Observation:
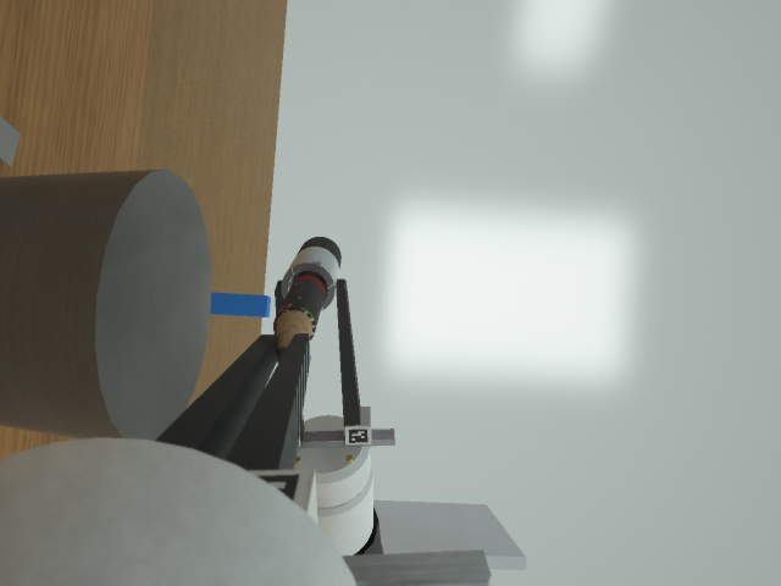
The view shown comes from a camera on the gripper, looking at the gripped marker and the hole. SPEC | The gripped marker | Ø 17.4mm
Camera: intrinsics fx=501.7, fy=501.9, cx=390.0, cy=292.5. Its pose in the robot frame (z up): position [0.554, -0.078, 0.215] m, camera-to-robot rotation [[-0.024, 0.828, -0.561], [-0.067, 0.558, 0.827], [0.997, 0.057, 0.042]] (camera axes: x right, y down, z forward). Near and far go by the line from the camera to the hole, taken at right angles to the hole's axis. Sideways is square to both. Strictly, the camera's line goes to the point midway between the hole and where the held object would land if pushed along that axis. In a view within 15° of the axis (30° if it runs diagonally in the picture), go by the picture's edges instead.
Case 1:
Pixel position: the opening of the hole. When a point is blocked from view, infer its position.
(308, 289)
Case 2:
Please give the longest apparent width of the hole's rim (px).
38 px
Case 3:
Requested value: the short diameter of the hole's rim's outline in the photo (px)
35 px
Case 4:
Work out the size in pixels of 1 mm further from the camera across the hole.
1.8
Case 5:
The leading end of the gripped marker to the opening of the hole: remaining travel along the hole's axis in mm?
7 mm
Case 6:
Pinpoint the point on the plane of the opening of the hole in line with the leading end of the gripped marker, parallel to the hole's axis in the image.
(309, 287)
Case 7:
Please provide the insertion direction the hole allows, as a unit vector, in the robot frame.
[-0.78, 0.63, -0.02]
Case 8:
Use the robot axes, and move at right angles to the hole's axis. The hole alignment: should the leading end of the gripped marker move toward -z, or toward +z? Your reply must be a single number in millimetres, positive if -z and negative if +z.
1
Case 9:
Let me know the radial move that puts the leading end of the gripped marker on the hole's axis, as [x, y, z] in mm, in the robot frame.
[0.7, 0.8, -0.7]
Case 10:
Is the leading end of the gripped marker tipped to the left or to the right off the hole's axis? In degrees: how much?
0°
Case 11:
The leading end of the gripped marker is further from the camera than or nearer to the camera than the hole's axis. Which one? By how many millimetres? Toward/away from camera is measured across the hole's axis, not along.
nearer, 1 mm
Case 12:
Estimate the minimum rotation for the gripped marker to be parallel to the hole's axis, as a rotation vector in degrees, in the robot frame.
[0, 0, 0]
